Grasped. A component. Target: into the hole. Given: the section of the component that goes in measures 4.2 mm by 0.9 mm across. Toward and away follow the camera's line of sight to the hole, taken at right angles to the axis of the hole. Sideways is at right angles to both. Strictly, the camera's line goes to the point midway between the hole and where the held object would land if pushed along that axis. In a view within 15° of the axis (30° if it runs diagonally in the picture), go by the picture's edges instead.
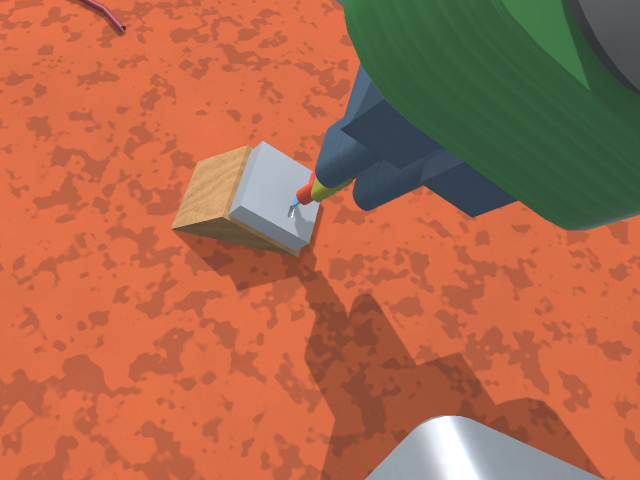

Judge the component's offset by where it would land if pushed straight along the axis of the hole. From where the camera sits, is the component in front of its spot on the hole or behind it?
behind
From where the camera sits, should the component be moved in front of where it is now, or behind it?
in front
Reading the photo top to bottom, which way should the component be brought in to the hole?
Toward the bottom
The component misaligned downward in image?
No
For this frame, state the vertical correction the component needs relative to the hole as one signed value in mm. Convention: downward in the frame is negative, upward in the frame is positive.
-2.2 mm
